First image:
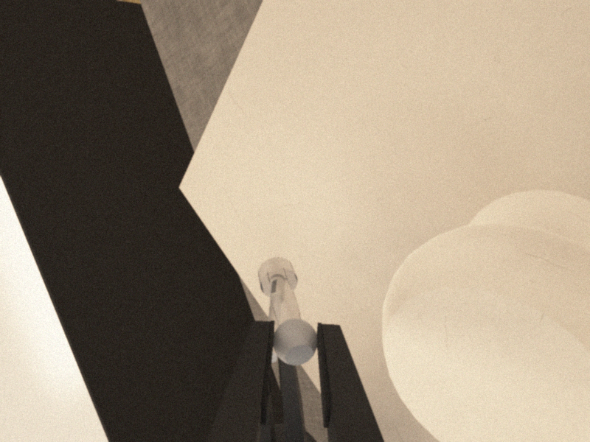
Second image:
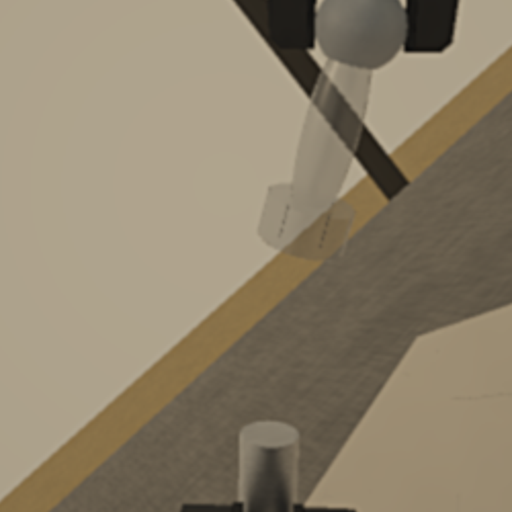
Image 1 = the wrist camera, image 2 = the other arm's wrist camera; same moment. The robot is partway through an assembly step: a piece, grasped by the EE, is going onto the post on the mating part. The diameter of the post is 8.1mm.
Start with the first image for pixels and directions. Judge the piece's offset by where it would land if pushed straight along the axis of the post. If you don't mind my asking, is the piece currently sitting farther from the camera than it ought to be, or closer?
closer
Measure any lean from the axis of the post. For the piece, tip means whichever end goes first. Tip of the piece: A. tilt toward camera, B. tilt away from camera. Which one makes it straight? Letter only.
B
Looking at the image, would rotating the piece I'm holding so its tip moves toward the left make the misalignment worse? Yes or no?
Yes
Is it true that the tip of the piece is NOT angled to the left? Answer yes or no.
no
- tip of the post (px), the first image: (270, 357)
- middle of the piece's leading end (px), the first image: (275, 271)
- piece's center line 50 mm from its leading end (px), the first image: (299, 355)
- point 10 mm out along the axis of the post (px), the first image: (269, 371)
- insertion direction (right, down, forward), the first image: [0.01, -0.39, 0.92]
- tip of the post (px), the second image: (269, 433)
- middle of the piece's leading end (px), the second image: (299, 242)
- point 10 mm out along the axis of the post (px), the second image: (271, 365)
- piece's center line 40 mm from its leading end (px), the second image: (355, 44)
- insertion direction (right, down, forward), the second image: [-0.02, 0.98, 0.20]
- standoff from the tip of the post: 10.7 mm
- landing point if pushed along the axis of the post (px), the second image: (298, 294)
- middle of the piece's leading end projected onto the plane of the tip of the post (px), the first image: (277, 260)
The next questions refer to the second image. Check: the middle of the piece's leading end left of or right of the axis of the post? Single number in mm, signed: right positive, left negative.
3.9
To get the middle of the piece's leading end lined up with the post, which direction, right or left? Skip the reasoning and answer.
left
